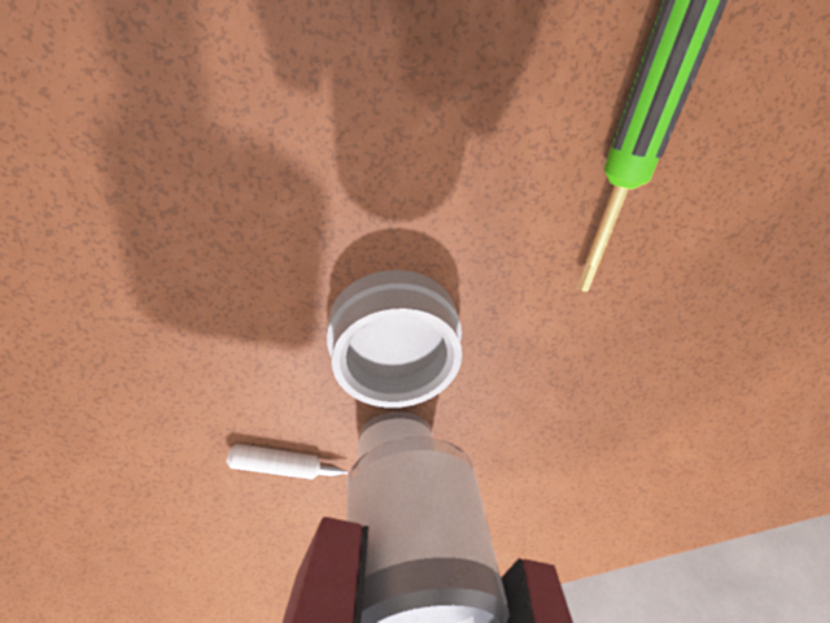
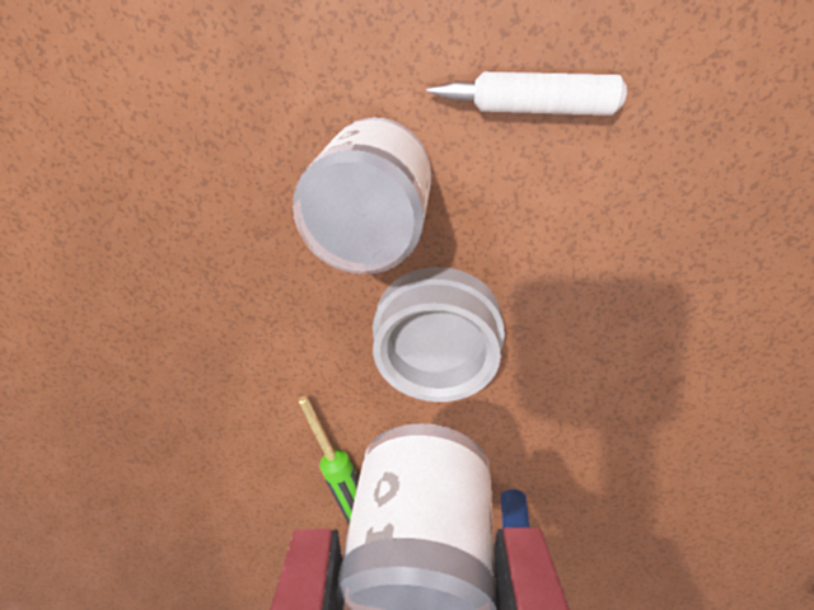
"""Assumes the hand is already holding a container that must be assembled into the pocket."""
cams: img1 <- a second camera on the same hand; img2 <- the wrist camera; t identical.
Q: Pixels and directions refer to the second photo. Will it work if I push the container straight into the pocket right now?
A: Yes. It's lined up and straight, so slide it straight in.
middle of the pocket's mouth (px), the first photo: [397, 361]
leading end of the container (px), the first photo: [410, 472]
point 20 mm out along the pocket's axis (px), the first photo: [402, 407]
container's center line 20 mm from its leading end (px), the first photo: [419, 550]
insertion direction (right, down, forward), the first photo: [-0.10, -0.58, 0.81]
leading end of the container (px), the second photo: [426, 460]
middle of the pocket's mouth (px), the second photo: [435, 356]
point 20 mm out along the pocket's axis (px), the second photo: [432, 399]
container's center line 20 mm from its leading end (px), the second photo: [420, 535]
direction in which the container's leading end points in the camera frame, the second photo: [0.10, -0.55, 0.83]
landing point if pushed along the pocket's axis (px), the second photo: [435, 356]
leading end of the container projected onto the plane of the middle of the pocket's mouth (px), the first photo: [398, 362]
